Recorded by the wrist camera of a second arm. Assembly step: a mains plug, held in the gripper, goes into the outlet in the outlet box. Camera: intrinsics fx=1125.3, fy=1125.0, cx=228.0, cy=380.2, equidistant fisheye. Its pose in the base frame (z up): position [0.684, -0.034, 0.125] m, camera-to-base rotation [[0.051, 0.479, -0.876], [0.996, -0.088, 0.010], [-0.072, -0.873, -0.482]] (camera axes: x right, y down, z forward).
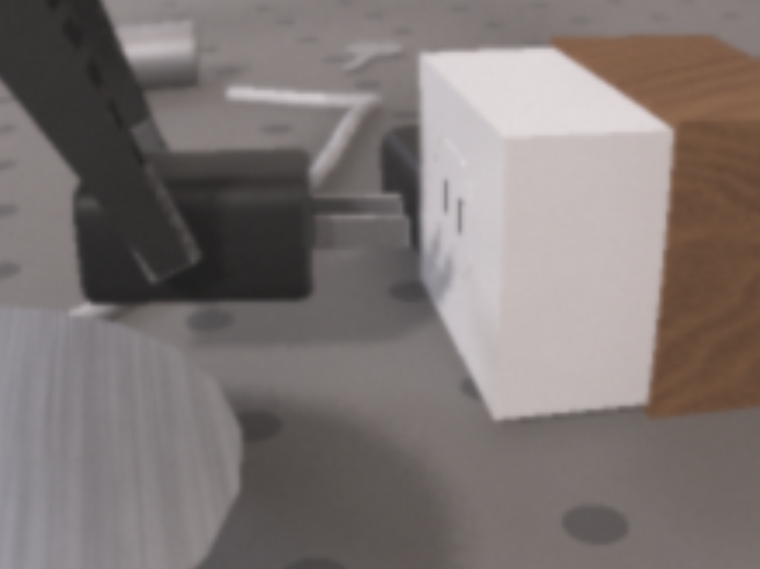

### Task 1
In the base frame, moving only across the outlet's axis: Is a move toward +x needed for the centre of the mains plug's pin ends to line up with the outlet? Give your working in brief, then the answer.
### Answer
Move toward the bottom of the picture ≈ -2.2 mm, along [0.36, 0.00, -0.93]
Move further from the camera ≈ 5.6 mm, along [-0.93, -0.01, -0.36]
x: -2.2 × 0.36 + 5.6 × -0.93 = -6.0 mm
Final answer: No
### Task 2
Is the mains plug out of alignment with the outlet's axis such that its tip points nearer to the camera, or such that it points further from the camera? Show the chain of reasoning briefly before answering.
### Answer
If it were straight, the mains plug would be seen about 79° from end-on
It's seen about 85° from end-on
Its tail end leans 85 - 79 = 6° further from the camera, so its tip points nearer to the camera
Final answer: Nearer
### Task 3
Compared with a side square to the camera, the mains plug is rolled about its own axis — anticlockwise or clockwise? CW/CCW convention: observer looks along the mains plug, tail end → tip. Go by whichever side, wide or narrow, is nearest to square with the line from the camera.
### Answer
Clockwise
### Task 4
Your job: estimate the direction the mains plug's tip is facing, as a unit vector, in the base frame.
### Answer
[0.11, 0.99, -0.02]
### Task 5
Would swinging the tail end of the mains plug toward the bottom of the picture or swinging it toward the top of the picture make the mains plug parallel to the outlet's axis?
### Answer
Down
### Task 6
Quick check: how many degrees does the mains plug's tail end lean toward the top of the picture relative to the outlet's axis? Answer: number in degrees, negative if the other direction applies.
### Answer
3
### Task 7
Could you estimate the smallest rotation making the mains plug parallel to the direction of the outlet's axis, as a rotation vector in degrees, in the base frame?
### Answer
[1, 0, 7]
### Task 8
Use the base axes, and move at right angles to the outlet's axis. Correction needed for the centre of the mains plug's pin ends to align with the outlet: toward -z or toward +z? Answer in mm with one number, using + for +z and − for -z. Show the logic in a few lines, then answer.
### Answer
Move toward the bottom of the picture ≈ -2.2 mm, along [0.36, 0.00, -0.93]
Move further from the camera ≈ 5.6 mm, along [-0.93, -0.01, -0.36]
z: -2.2 × -0.93 + 5.6 × -0.36 = 0.0 mm
Final answer: 0.0
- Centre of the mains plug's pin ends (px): [404, 220]
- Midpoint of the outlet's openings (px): [452, 206]
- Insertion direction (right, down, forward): [1.00, -0.09, 0.02]
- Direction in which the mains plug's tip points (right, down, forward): [1.00, -0.02, -0.07]
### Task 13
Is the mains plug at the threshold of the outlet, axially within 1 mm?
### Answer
No
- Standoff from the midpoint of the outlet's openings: 11.5 mm
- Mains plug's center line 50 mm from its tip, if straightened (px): [151, 242]
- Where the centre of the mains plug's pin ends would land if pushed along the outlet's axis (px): [460, 216]
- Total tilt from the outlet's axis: 7 deg
